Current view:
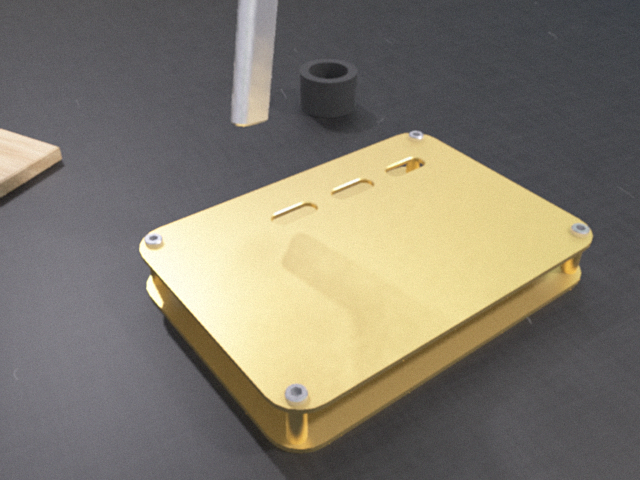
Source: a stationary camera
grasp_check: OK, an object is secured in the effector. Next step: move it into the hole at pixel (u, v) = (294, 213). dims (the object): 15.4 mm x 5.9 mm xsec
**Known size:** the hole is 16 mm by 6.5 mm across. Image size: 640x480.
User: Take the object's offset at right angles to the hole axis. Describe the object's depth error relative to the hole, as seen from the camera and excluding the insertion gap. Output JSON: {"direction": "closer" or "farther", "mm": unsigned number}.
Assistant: {"direction": "farther", "mm": 7}
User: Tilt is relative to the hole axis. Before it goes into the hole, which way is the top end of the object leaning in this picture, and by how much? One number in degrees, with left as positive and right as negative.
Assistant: -6.9°
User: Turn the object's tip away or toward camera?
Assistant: away
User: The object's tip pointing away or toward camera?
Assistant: toward
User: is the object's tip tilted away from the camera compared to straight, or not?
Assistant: no
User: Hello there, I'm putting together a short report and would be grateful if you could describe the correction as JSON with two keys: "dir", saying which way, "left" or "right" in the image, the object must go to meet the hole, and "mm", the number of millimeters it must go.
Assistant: {"dir": "right", "mm": 13}
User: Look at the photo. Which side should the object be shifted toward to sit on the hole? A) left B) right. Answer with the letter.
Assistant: B
